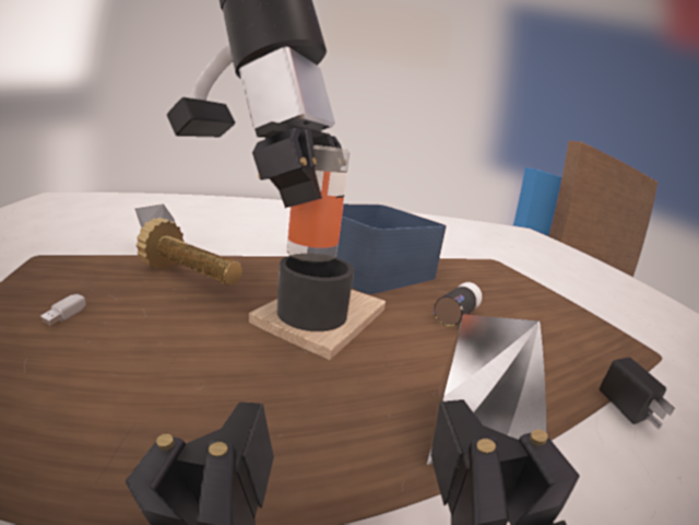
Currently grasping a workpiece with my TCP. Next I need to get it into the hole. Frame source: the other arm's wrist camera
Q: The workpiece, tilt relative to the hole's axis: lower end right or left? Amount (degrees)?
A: 0°

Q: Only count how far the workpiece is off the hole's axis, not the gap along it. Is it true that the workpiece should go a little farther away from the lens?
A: No

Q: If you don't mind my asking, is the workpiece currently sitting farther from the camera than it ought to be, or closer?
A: farther
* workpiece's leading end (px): (311, 255)
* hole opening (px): (317, 265)
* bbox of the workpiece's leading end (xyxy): [289, 248, 333, 263]
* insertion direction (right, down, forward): [-0.13, 0.94, 0.32]
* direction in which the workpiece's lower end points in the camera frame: [-0.13, 0.94, 0.33]
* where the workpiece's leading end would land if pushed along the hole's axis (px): (311, 257)
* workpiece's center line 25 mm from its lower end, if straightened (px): (314, 221)
